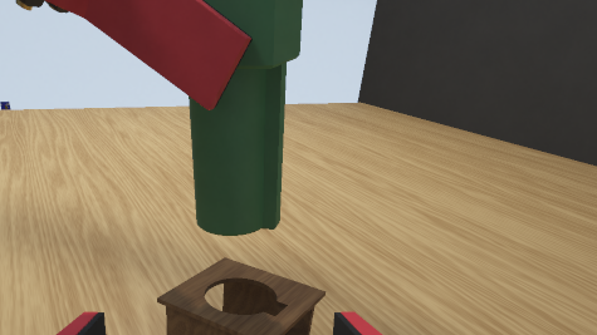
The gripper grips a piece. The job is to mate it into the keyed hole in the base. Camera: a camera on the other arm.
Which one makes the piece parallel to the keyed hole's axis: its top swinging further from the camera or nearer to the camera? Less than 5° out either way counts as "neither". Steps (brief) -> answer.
If it were straight, the piece would be seen about 69° from end-on
It's seen about 69° from end-on
Its top leans 69 - 69 = 0°
=> neither
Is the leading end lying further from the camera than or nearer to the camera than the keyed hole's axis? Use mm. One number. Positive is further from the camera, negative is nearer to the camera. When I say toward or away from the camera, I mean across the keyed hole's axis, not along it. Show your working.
Leading end at [231, 223], keyed hole at [240, 295]
Gap along the axis ≈ 35.6 mm
Pushed straight in, it lands at [227, 295]
Its miss has a component of 0.9 px nearer to the camera
Scale that way ≈ 1.07 px/mm
Offset = 0.9 / 1.07 = 0.8 mm
=> -0.8
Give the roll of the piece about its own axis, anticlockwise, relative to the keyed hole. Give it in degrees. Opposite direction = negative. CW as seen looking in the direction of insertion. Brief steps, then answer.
Across its leading end, its midline runs from [196, 219] to [269, 226]
Matched to the keyed hole, that would run from [201, 216] to [265, 230]
So it's rolled about 16° anticlockwise
=> 16
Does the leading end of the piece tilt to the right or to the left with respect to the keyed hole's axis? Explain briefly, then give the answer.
Leading end at [231, 223]
50 mm back along its center line: [229, 92]
If it were straight, that would be at [239, 92]
The difference has a component of 9.9 px to the left
At about 2.74 px/mm, that's 9.9 / 2.74 = 3.6 mm
Its top leans asin(3.6 / 50) = 4° that way, so its leading end points to the right
=> Right
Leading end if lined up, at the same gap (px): [246, 223]
